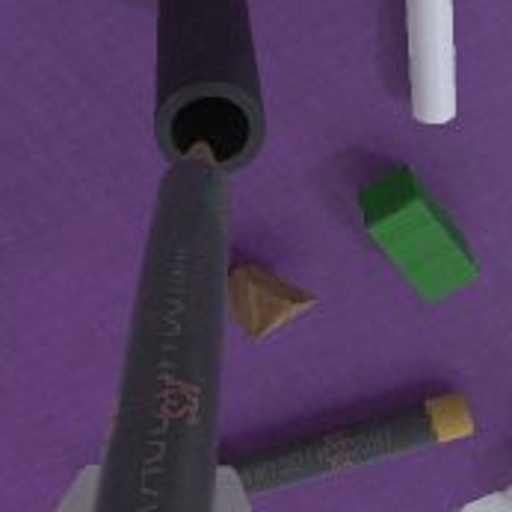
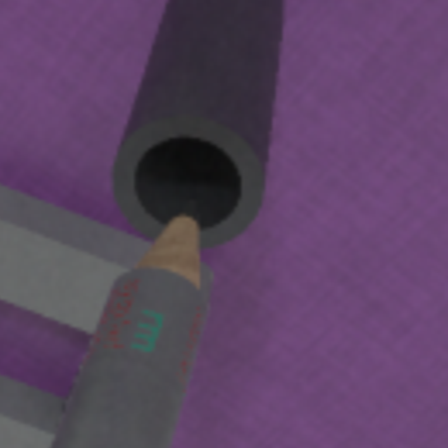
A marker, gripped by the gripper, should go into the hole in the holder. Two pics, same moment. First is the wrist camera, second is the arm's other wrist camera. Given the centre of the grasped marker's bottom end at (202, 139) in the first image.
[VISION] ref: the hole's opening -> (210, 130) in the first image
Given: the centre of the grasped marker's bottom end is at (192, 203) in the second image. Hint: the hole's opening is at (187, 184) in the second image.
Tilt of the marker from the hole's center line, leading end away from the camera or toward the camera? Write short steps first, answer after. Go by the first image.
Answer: Leading end at (202, 139)
50 mm back along its center line: (179, 312)
If it were straight, that would be at (212, 357)
The difference has a component of 43.6 px toward the camera
At about 6.16 px/mm, that's 43.6 / 6.16 = 7.1 mm
Its tail end leans asin(7.1 / 50) = 8° that way, so its leading end points away from the camera
Final answer: away
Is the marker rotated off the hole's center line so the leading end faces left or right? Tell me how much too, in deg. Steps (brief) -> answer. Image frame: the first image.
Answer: Leading end at (202, 139)
50 mm back along its center line: (179, 312)
If it were straight, that would be at (212, 357)
The difference has a component of 30.0 px left
At about 8.14 px/mm, that's 30.0 / 8.14 = 3.7 mm
Its tail end leans asin(3.7 / 50) = 4° that way, so its leading end points right
Final answer: right, 4 degrees
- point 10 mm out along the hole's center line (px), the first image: (212, 163)
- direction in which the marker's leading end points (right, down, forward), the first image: [0.01, -0.30, 0.95]
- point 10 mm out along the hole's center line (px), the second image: (178, 226)
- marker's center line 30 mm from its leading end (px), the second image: (135, 374)
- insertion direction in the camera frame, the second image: [0.13, -0.48, 0.86]
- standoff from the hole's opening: 2.4 mm
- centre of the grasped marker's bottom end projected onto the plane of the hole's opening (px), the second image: (194, 194)
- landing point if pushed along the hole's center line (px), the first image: (201, 132)
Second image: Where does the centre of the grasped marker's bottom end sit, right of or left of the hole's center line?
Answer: right
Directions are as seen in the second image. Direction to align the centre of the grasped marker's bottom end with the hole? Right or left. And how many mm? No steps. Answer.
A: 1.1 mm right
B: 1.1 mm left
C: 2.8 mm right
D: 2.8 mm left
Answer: B
